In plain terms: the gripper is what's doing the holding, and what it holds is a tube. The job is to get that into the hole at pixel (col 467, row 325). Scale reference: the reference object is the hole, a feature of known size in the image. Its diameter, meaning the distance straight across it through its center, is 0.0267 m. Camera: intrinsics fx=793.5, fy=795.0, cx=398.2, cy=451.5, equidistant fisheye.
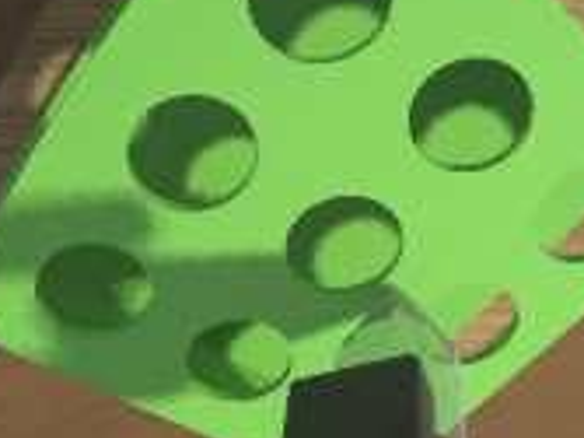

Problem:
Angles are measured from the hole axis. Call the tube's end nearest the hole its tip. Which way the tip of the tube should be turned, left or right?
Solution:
It should be turned to the left.

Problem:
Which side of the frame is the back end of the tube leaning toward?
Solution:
Left

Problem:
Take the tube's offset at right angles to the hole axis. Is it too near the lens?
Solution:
Yes

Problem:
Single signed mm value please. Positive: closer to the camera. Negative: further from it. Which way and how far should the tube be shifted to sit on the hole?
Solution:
-17

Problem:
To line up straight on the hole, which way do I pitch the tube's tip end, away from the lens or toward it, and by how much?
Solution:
Toward the lens, 4.9°

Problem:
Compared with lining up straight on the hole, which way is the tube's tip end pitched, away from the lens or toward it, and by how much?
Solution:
Away from the lens, 4.9°

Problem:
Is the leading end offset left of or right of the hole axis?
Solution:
Left

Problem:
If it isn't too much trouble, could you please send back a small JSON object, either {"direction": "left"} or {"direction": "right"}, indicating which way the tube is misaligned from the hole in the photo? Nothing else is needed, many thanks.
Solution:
{"direction": "left"}
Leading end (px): (397, 301)
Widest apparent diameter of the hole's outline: 107 px
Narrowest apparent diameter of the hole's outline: 78 px
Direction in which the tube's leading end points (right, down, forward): [0.00, -0.74, 0.68]
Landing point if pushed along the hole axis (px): (395, 295)
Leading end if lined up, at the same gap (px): (470, 331)
